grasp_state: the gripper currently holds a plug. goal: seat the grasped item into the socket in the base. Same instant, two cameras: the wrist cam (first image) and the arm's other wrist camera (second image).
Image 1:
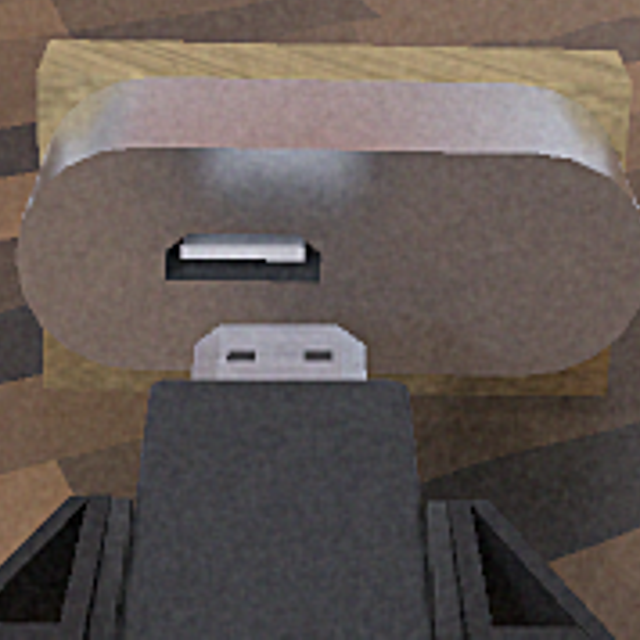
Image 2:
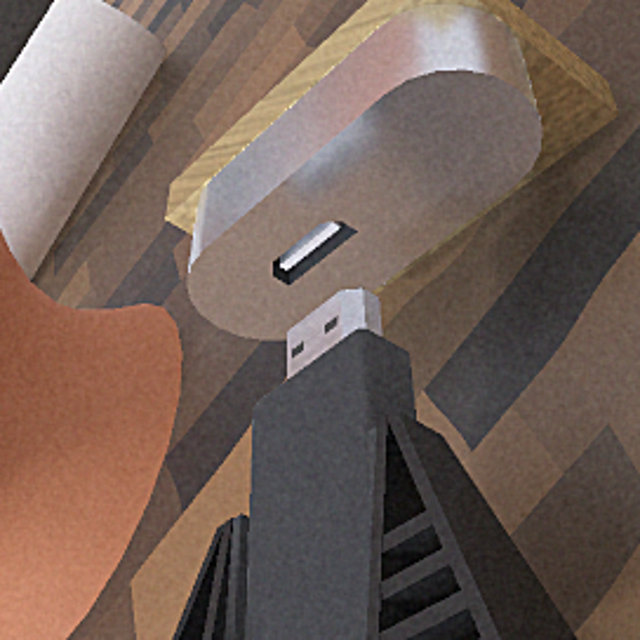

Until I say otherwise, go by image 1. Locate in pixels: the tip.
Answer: [279, 347]
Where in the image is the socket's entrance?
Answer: [242, 257]
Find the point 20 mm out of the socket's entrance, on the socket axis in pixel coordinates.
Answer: [233, 394]
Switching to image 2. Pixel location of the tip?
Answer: [327, 317]
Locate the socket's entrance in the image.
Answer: [309, 251]
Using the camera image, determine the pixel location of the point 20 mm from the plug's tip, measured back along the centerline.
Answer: [332, 463]
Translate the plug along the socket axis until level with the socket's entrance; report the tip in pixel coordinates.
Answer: [326, 237]
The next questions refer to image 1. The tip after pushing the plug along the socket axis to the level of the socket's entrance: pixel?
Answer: [282, 257]
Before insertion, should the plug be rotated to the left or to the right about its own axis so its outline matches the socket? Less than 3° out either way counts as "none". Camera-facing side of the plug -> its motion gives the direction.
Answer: none
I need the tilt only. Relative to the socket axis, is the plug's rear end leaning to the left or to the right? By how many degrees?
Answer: 1° right
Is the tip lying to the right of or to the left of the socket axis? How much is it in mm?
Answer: 3.6 mm right
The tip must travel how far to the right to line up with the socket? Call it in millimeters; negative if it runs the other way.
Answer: -3.6
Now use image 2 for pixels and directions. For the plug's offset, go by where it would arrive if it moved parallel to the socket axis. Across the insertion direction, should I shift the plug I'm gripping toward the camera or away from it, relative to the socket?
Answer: I should shift it away from the camera.
